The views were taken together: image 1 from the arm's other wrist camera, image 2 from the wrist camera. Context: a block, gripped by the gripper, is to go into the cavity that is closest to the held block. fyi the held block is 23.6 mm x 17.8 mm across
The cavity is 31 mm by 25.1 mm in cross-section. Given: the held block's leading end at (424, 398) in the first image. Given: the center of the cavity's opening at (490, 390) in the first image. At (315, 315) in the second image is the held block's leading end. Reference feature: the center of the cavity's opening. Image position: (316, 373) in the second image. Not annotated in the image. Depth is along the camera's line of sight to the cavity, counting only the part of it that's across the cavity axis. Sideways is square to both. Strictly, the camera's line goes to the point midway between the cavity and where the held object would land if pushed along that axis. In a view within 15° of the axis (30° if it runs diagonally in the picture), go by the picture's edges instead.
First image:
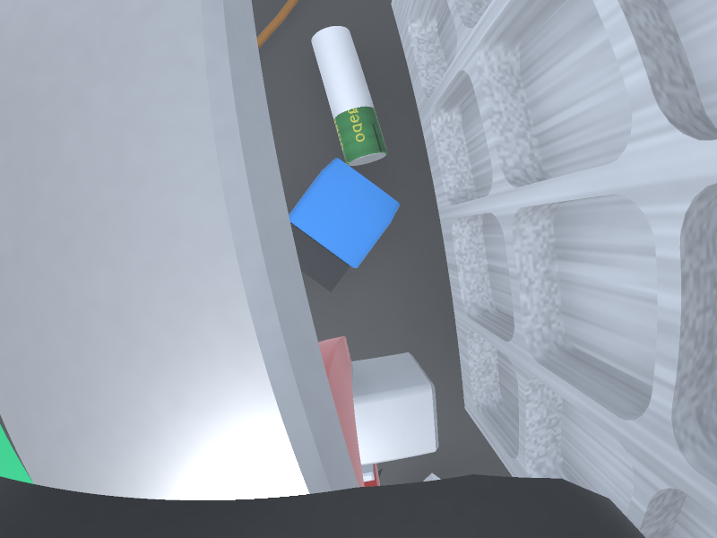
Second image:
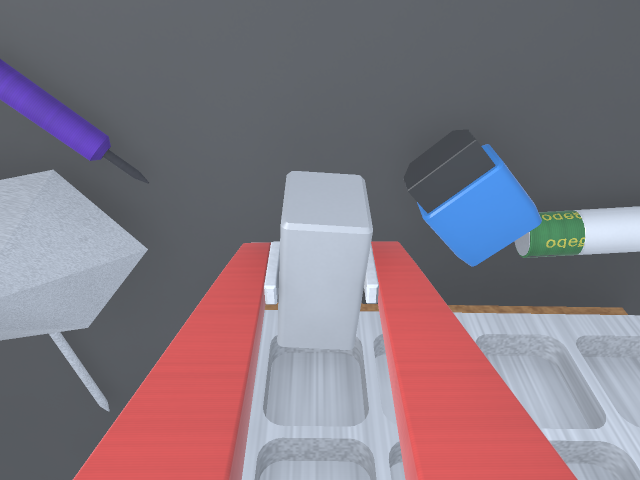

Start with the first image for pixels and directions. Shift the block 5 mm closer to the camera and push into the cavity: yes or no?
No. Swing the block's back end 3° farther from the camera, pivoting on its leading end. Then make that move, and slide it straight in.
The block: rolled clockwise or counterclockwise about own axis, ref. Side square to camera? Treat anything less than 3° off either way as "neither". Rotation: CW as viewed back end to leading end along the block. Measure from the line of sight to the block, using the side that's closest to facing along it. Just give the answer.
Clockwise
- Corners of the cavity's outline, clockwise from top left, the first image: (464, 325), (517, 363), (518, 467), (473, 407)
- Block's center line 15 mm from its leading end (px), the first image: (363, 409)
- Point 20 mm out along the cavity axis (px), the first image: (409, 410)
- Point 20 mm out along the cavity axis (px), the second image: (317, 314)
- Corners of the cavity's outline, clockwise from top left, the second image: (271, 330), (360, 332), (370, 426), (260, 425)
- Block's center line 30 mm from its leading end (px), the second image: (325, 211)
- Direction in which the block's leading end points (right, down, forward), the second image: [-0.07, 0.82, 0.57]
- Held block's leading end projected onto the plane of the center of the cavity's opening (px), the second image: (314, 358)
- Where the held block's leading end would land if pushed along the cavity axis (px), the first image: (483, 383)
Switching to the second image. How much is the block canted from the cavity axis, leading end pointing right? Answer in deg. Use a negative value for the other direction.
-3
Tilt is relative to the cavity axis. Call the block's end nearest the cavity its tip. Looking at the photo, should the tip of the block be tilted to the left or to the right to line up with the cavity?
To the right.
